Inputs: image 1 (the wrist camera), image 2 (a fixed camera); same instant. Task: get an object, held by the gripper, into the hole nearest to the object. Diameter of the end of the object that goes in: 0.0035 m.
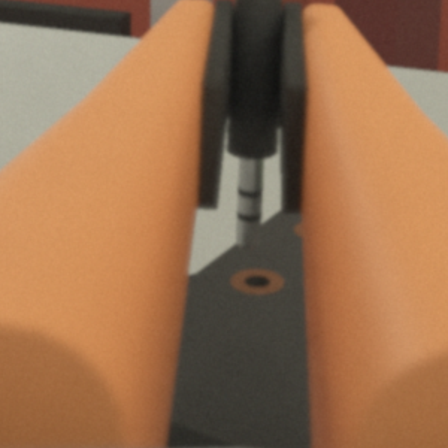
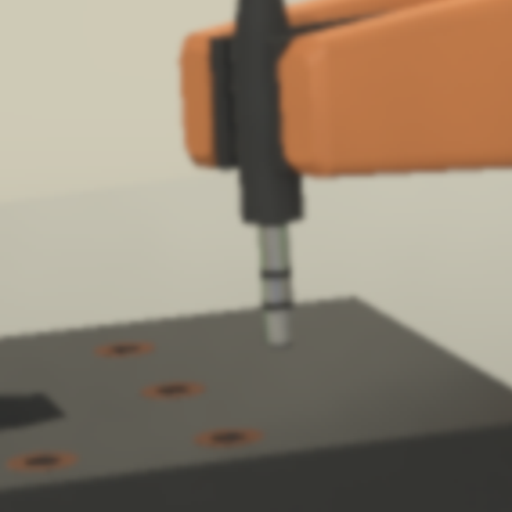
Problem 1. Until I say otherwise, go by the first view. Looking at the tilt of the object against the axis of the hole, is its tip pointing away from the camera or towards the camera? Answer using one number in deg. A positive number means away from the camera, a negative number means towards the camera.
+1
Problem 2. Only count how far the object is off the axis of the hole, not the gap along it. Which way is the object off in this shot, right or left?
It's off to the left.
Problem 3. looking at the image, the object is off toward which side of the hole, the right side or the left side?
the left side
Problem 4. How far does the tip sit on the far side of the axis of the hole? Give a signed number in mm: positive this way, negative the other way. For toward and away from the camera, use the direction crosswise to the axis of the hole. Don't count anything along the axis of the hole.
-7
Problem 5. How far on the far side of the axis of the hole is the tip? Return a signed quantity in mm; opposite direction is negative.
-7
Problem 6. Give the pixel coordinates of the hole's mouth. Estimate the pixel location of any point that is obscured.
[257, 281]
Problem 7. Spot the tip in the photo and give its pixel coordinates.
[247, 244]
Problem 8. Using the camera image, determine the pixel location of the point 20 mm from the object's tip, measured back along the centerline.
[253, 108]
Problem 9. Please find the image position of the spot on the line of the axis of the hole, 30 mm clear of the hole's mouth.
[263, 85]
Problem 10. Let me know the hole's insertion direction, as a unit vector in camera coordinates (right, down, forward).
[-0.03, 0.98, 0.20]
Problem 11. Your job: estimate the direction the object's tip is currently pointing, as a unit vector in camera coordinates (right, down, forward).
[-0.04, 0.97, 0.22]
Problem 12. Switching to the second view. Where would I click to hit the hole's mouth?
[228, 437]
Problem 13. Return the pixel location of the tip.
[280, 345]
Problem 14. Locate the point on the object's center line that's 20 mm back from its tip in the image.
[269, 165]
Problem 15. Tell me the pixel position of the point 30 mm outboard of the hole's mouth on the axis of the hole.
[212, 166]
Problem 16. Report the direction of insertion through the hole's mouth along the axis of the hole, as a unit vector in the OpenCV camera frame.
[0.05, 0.99, 0.14]
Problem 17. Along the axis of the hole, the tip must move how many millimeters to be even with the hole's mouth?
9 mm
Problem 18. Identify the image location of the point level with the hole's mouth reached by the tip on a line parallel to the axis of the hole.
[284, 425]
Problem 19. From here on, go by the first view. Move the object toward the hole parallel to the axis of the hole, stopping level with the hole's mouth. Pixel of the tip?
[246, 304]
